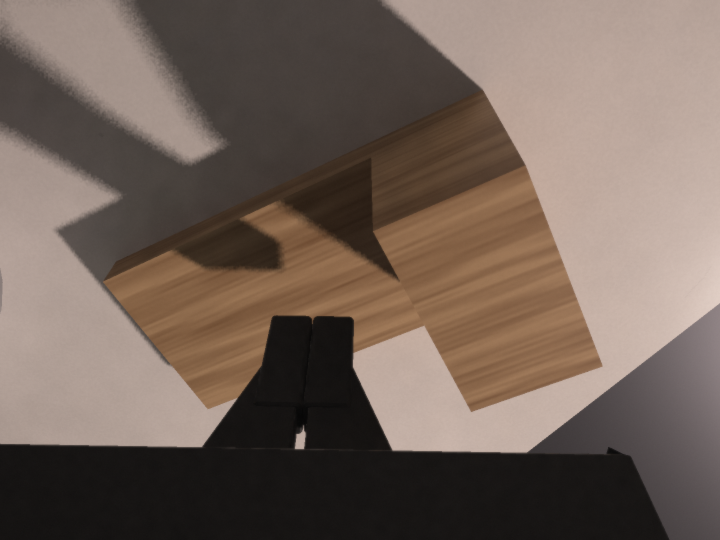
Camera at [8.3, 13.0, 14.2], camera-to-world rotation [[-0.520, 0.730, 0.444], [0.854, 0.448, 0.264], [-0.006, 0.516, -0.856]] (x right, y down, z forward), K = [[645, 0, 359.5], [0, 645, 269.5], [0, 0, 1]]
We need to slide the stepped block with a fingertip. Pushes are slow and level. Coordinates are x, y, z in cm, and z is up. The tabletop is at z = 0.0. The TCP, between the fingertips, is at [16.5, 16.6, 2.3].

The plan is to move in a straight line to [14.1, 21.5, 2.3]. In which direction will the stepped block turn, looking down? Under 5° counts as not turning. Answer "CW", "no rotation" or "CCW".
CCW
